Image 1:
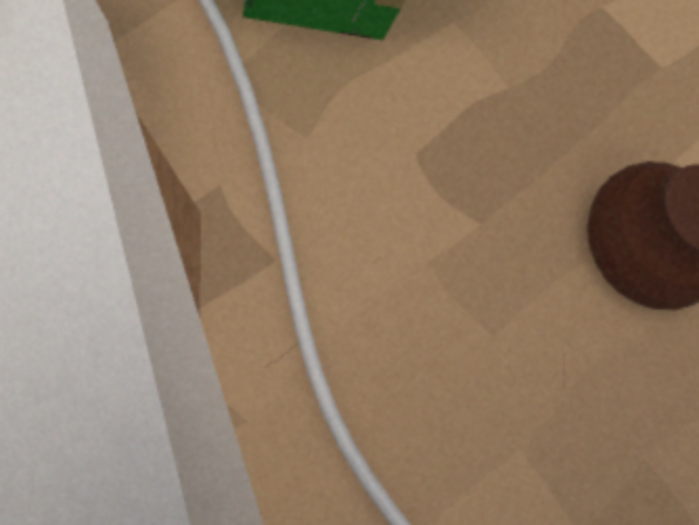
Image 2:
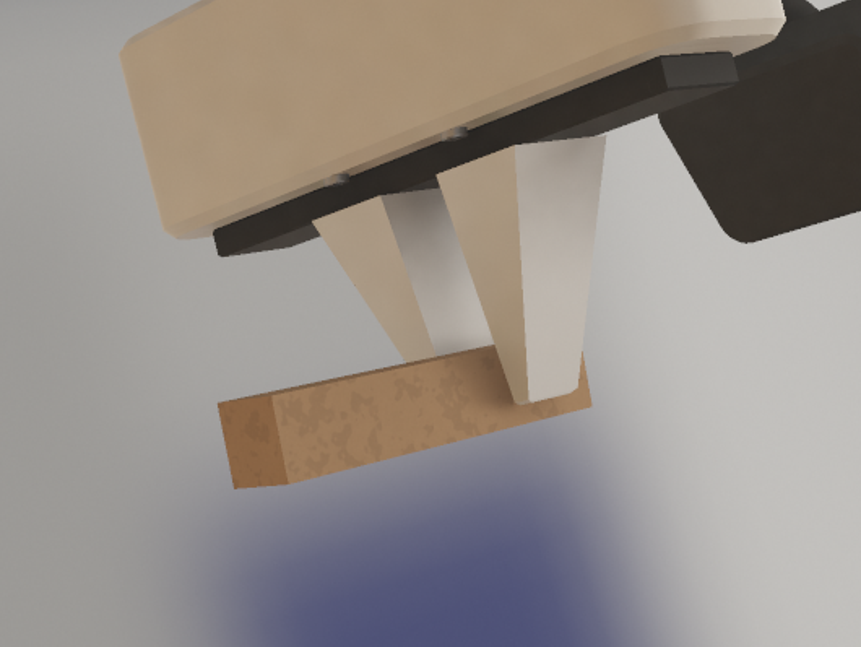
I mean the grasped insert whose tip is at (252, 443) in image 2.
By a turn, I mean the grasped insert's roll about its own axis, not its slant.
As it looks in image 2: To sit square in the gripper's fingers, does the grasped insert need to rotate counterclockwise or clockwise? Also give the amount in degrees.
5° counterclockwise
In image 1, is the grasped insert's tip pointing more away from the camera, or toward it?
Away
